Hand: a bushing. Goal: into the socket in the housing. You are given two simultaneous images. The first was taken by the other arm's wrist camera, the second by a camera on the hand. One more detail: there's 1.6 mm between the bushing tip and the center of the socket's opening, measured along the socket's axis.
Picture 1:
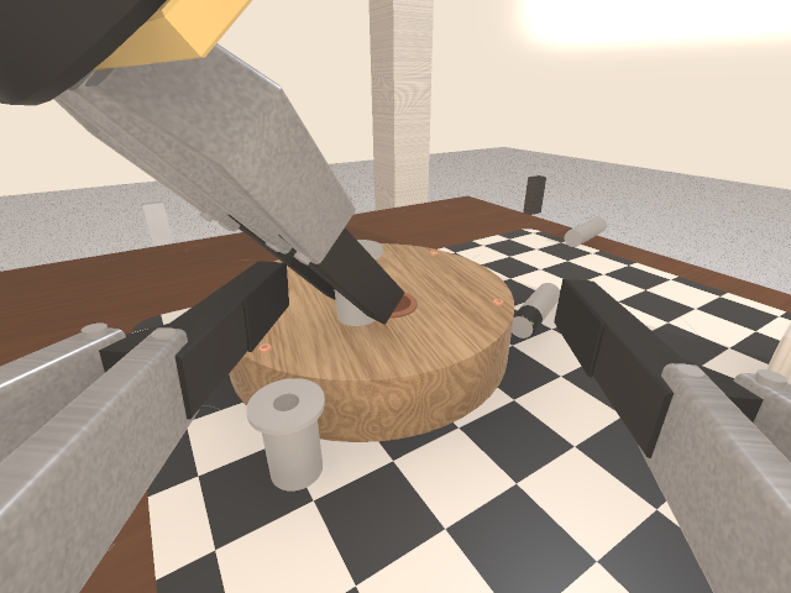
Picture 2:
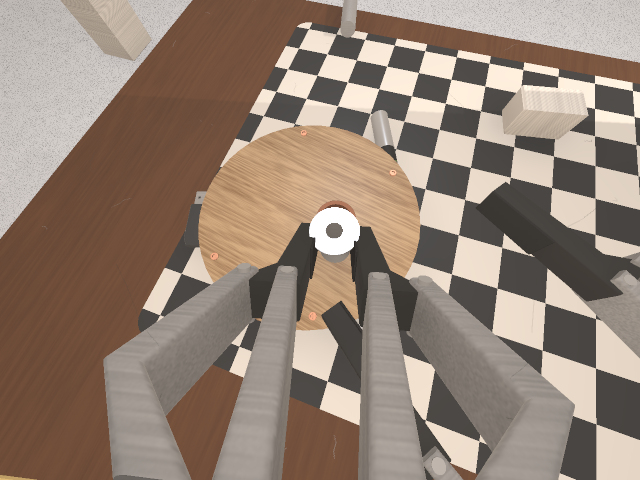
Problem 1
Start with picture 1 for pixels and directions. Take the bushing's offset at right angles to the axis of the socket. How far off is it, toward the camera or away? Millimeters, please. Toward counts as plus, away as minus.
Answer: +14.5 mm

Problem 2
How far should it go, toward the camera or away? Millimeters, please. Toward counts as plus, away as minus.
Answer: -14.5 mm

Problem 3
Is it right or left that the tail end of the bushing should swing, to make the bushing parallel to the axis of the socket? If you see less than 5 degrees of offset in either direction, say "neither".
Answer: neither

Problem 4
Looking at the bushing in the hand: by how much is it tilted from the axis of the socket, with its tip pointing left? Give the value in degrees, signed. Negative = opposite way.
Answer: -2
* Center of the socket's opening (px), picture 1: [390, 302]
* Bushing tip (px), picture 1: [358, 315]
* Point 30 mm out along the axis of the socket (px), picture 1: [389, 242]
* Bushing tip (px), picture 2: [335, 248]
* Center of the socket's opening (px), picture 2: [335, 218]
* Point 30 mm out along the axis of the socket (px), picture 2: [337, 195]
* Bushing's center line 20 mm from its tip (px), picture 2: [334, 237]
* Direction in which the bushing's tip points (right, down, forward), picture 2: [0.07, 0.31, 0.95]
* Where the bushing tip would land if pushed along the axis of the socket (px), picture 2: [335, 248]
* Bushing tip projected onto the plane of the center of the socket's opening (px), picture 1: [358, 318]
